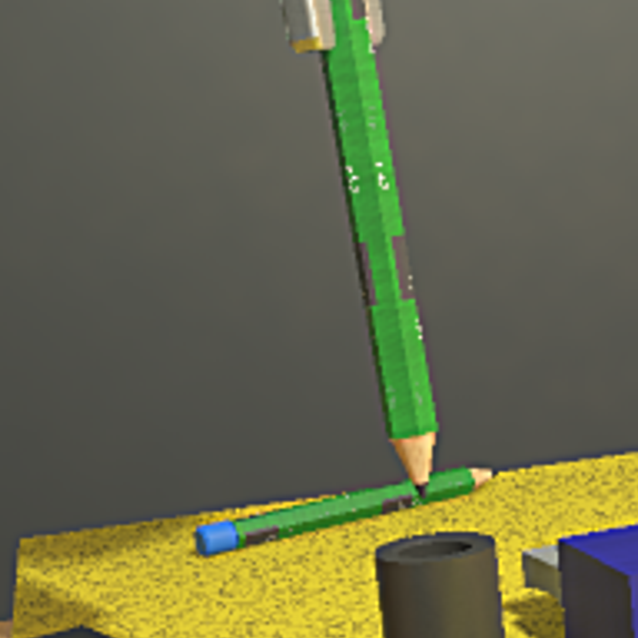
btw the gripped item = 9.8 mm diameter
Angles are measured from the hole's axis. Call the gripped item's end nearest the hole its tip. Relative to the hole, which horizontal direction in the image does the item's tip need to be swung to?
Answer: Left
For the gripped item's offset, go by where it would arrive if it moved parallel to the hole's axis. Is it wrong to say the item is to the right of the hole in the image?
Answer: Yes
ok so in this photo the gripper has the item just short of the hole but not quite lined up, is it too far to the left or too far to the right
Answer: too far to the left
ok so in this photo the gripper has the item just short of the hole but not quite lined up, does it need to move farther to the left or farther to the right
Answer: farther to the right
